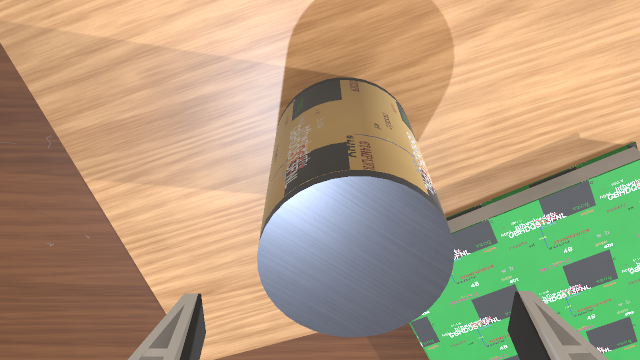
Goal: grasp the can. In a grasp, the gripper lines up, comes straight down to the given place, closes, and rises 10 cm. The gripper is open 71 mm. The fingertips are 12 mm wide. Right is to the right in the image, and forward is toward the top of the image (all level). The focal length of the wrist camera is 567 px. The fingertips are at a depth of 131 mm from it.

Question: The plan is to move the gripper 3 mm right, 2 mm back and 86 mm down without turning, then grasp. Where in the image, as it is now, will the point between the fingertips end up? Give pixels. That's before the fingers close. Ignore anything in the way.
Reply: (350, 156)

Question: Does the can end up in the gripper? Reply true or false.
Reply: false
